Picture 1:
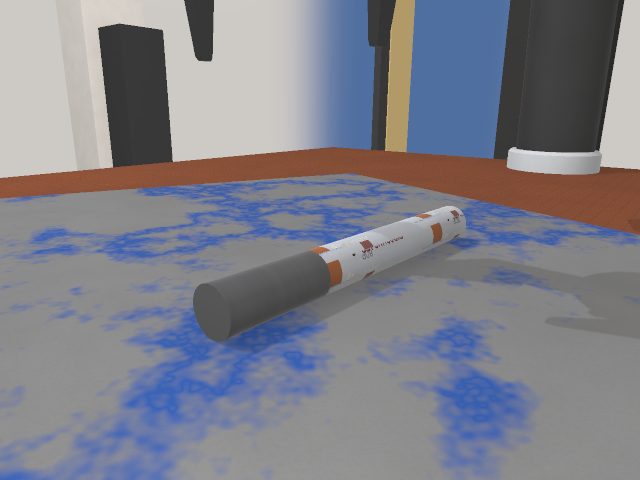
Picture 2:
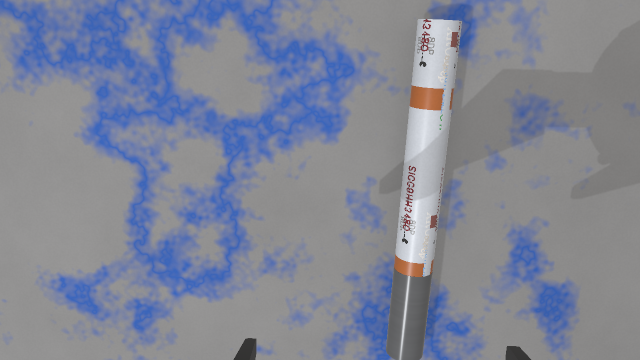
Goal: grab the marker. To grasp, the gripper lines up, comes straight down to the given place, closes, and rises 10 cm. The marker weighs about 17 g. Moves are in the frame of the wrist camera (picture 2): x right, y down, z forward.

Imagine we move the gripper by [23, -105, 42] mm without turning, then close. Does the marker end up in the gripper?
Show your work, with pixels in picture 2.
Open fingertips: [332, 28] and [529, 32]
Their height above the table: 7 mm
Way in: clear.
The fingers overlap it by 9 mm from their tips.
Width at the pads: 15 mm
Once gripped, the pads press on it head-on.
Weight: about 17 g
Center of mass: [420, 201], 67 mm horizontally from the middle of where it's gripped
The pads can hold that.
Answer: Yes.
